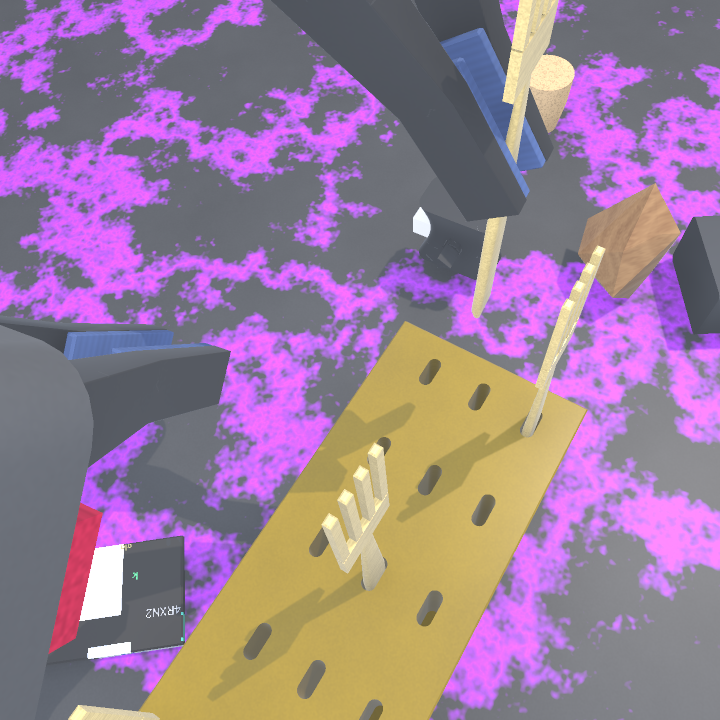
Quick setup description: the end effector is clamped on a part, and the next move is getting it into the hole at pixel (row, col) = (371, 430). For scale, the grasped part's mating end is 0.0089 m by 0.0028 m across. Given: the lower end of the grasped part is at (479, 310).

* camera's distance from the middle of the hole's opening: 22.9 cm
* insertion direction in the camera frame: [0.07, 0.49, 0.87]
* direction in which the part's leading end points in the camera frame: [0.04, 0.52, 0.85]
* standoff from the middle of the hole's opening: 41.3 mm
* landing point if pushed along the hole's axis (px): (469, 379)
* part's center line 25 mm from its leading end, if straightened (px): (487, 254)
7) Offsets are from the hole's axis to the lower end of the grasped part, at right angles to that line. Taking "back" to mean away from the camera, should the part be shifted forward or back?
back
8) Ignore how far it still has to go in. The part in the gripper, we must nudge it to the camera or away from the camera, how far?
Away from the camera, 1.4 mm.
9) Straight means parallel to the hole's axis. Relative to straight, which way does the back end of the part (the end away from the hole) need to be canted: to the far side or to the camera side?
Camera side
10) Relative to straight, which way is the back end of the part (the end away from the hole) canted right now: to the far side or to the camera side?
Far side
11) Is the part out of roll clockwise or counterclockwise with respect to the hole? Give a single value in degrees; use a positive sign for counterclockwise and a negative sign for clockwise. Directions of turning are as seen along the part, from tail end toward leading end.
5
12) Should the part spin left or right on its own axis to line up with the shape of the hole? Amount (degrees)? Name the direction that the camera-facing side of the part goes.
left, 5°
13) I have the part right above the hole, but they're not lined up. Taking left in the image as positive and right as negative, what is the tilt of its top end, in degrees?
-2°
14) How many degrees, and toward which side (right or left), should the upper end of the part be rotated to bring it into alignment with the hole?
2° to the left
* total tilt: 3°
